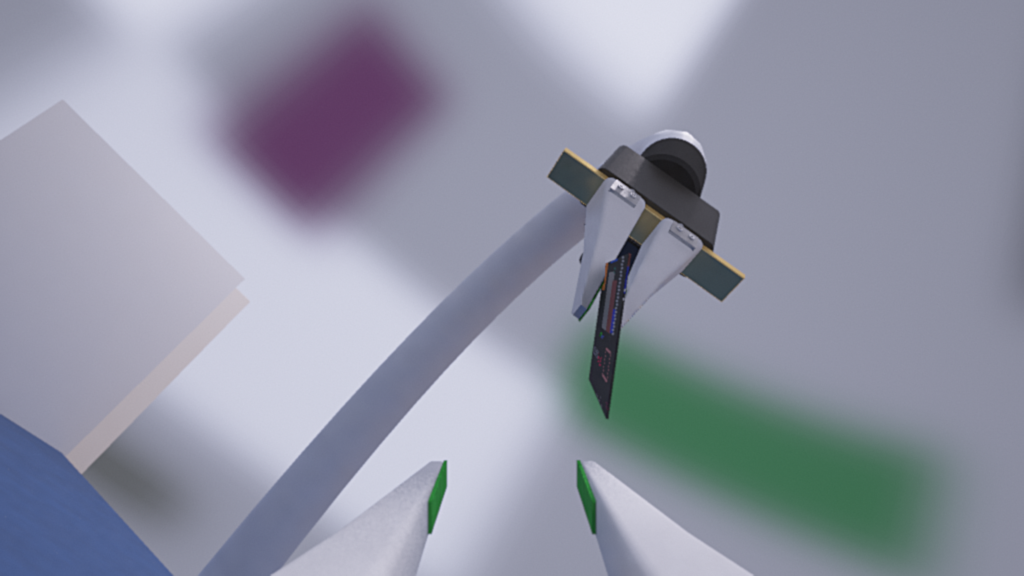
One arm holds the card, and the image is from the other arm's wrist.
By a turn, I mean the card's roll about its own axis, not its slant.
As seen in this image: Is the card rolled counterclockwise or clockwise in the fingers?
counterclockwise
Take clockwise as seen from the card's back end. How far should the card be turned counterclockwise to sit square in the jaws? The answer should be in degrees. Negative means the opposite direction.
28
